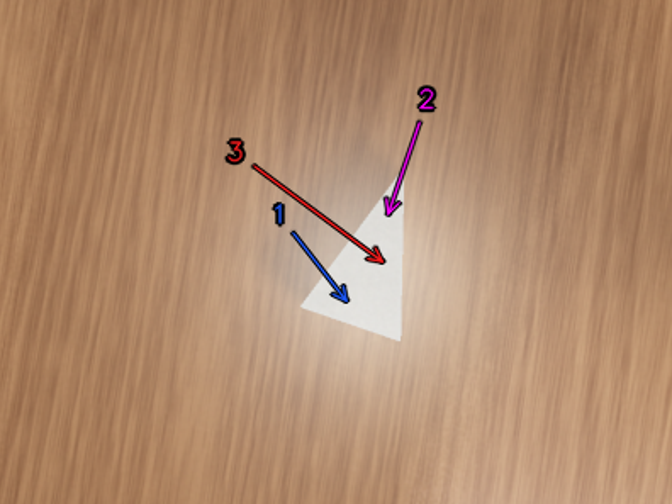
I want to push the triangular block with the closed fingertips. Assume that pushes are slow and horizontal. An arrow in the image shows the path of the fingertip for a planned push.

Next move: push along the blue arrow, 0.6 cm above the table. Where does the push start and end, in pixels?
From (293, 233) to (346, 300)

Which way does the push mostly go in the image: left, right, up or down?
down

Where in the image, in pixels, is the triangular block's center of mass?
(368, 272)

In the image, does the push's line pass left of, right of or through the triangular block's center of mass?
Left of it

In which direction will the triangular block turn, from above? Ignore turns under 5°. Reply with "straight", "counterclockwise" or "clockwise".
counterclockwise
